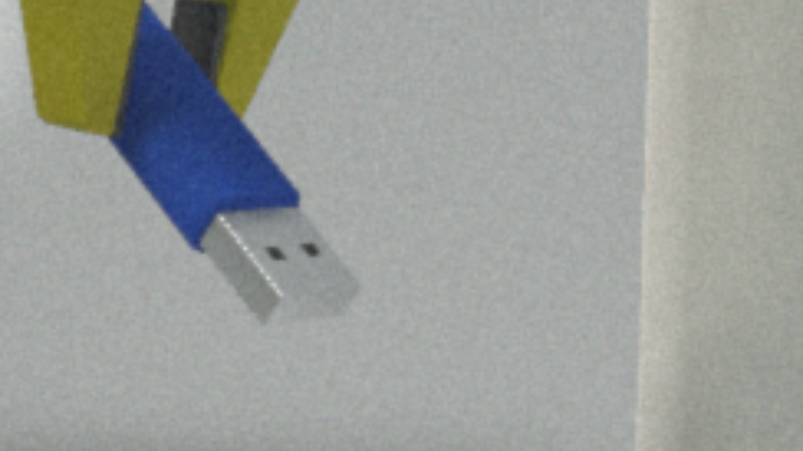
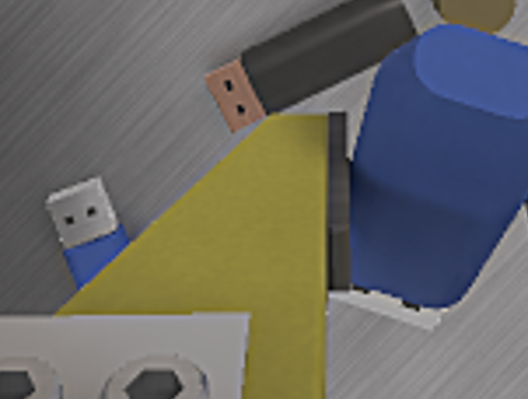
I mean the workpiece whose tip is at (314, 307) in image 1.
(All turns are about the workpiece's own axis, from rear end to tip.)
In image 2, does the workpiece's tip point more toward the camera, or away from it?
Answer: away
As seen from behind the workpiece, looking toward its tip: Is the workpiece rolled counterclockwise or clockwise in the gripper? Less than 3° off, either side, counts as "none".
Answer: clockwise
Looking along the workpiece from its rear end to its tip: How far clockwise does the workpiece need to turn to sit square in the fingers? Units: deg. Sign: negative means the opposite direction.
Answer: -17
